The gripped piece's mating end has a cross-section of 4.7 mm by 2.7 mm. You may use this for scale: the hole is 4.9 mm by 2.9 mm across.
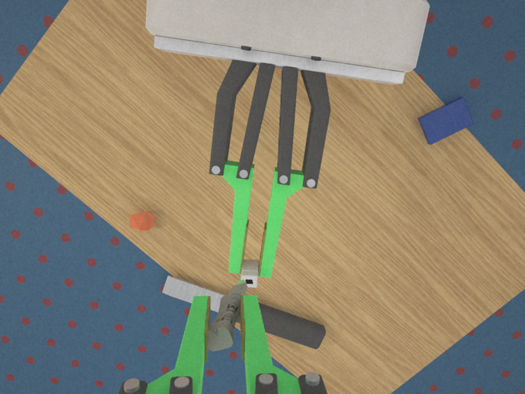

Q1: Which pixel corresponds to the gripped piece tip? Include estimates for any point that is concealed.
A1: (241, 282)
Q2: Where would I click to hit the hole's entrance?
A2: (248, 281)
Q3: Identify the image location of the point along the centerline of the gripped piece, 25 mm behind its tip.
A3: (232, 305)
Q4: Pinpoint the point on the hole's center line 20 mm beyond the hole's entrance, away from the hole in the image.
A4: (246, 299)
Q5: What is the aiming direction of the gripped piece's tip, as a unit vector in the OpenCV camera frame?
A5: [0.13, -0.23, 0.96]
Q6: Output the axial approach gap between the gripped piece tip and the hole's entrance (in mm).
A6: 6
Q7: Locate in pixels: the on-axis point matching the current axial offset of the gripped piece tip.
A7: (248, 287)
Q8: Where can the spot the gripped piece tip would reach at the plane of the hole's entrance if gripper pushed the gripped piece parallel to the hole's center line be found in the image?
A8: (242, 276)
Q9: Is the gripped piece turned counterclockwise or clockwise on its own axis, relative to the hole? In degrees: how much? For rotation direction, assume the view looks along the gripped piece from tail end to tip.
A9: Hard to tell from this view: probably between 15 degrees counterclockwise and 46 degrees counterclockwise. I'd look again from closer, or from another side.
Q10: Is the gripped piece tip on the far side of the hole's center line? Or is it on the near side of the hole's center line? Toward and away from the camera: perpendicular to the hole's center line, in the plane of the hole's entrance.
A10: near side
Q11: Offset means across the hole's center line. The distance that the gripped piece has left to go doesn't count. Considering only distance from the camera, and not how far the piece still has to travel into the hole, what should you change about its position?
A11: Move it farther from the camera
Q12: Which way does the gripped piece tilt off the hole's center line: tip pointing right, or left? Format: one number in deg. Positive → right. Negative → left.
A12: 7
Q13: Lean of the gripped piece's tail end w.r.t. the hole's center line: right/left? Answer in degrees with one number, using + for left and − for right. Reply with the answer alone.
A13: 7
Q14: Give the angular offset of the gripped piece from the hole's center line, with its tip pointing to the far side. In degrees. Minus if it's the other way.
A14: -1
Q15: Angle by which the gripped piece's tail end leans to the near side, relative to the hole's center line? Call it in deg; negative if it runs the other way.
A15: -1
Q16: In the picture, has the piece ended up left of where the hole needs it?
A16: Yes
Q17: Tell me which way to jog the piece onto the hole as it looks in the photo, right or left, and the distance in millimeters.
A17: Right, 4 millimeters
